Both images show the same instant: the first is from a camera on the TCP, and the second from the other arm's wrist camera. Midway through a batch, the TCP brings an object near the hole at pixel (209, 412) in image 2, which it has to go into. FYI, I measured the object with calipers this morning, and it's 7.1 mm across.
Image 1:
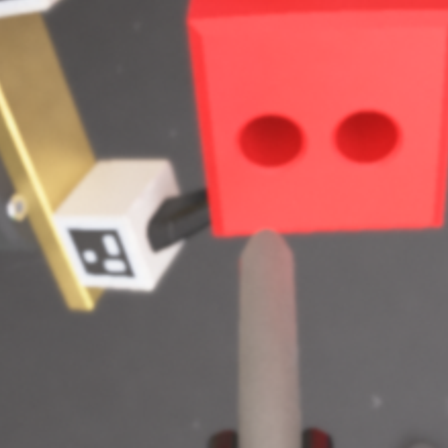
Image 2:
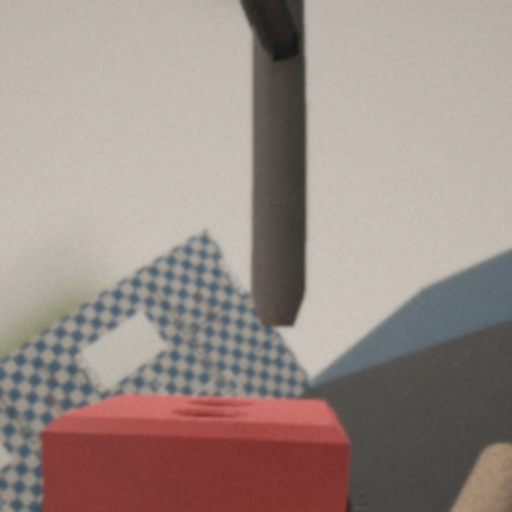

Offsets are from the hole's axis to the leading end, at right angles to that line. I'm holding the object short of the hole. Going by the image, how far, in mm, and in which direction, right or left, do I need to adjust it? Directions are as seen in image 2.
8.5 mm, left
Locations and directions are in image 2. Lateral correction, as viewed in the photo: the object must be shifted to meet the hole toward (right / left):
Left
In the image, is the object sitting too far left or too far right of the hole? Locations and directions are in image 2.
Right
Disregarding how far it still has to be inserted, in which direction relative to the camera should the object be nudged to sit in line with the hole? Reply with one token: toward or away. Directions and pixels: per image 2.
away
